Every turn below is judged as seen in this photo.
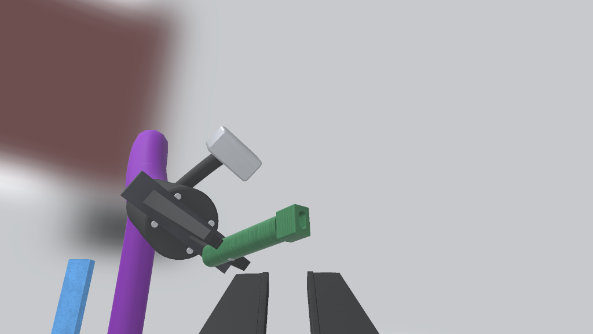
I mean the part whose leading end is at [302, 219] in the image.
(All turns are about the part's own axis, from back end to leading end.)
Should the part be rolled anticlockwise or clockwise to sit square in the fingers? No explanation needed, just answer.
Clockwise
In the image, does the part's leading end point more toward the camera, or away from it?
Toward
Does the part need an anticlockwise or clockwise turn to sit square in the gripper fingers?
Clockwise
